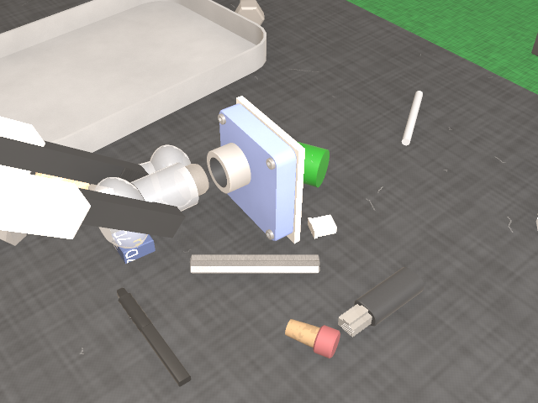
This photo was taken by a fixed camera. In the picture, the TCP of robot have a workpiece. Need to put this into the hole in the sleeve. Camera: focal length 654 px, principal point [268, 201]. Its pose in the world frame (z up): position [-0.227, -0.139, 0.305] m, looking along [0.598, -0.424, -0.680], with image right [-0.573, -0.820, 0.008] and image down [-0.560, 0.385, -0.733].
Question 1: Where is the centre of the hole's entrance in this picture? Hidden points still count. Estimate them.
[218, 172]
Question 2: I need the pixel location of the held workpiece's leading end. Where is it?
[201, 176]
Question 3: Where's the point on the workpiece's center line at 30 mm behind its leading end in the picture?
[157, 196]
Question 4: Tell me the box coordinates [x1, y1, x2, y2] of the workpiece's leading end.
[194, 164, 208, 189]
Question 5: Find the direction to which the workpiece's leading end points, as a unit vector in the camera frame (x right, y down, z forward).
[0.81, -0.40, 0.44]
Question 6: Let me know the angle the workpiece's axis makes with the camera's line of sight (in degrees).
69°
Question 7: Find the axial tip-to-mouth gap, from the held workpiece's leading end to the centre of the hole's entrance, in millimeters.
11.9 mm
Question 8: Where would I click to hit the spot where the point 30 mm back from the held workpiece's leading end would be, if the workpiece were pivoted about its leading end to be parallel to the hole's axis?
[156, 195]
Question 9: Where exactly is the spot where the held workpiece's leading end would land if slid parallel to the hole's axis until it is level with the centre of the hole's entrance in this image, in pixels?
[218, 169]
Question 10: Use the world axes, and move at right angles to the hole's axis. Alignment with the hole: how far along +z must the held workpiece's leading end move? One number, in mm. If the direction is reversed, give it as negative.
-2.6
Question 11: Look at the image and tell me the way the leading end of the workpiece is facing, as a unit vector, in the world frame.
[0.02, -1.00, 0.00]
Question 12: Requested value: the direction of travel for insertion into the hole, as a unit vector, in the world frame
[0.00, -1.00, 0.00]
